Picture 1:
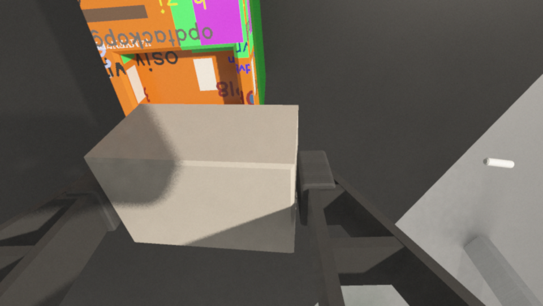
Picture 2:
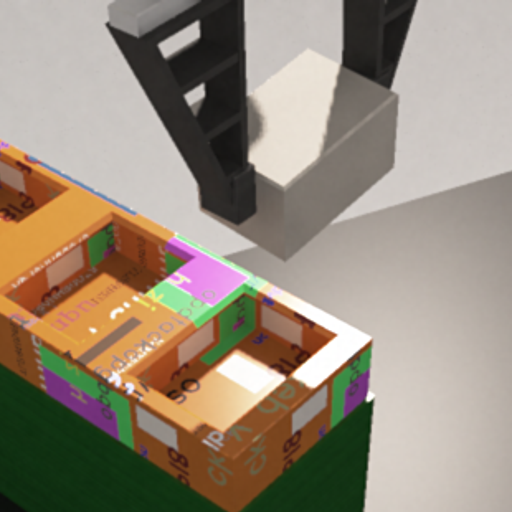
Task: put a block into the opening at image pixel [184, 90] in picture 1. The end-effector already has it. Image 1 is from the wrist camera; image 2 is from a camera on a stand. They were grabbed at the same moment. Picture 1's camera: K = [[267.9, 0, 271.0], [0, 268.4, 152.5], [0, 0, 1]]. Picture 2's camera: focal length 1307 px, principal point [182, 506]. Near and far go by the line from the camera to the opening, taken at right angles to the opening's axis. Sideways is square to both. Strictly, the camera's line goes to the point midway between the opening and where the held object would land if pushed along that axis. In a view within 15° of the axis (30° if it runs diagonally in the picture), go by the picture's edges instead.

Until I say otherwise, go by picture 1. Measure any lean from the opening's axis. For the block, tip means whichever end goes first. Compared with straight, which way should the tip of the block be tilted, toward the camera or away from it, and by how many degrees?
Away from the camera, 6°
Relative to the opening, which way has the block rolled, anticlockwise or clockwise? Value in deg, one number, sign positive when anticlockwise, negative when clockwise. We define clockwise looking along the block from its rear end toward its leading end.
-1
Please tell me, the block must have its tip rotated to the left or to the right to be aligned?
To the left.
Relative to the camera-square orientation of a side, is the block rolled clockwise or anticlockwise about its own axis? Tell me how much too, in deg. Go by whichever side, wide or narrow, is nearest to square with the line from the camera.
26° anticlockwise
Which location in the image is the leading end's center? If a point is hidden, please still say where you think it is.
[225, 147]
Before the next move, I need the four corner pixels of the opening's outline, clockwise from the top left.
[116, 55], [232, 47], [243, 121], [144, 127]
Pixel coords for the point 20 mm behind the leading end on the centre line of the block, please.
[209, 186]
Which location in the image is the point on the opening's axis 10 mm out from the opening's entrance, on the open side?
[178, 98]
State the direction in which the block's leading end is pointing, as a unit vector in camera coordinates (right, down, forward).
[0.11, -0.61, 0.78]
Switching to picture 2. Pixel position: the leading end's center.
[297, 191]
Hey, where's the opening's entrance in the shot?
[233, 354]
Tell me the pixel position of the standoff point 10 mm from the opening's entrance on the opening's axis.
[233, 331]
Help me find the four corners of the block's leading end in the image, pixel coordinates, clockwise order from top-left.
[203, 212], [308, 126], [389, 170], [285, 261]
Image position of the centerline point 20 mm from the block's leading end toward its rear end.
[296, 141]
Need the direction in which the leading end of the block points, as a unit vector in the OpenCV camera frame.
[0.08, 0.55, 0.83]
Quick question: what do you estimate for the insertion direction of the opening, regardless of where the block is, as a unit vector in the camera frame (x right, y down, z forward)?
[0.05, 0.65, 0.76]
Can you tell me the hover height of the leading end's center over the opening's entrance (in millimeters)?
51
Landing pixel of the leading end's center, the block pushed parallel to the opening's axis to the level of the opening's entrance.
[294, 314]
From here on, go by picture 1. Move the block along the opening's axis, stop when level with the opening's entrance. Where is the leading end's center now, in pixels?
[239, 93]
